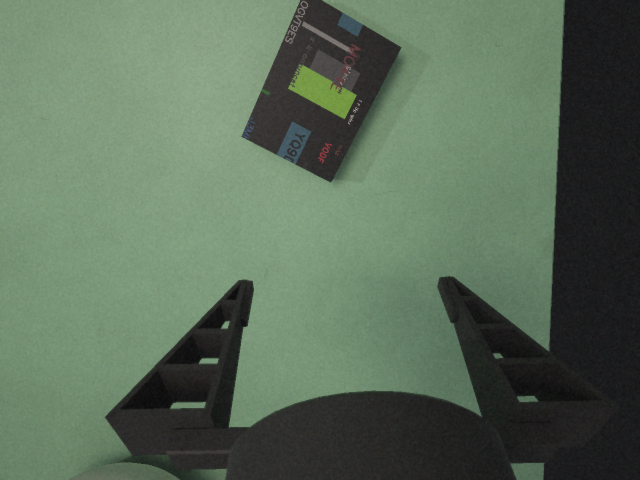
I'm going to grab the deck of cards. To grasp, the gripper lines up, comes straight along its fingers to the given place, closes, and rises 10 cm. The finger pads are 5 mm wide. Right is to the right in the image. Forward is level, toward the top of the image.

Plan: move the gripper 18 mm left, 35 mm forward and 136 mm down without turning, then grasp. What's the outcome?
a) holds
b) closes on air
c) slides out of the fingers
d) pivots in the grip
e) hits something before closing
c
